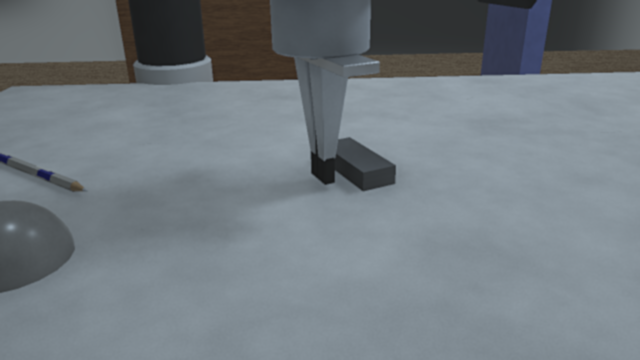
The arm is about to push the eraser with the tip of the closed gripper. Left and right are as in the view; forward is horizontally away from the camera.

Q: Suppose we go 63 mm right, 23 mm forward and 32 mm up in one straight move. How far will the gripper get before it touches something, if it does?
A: About 15 mm
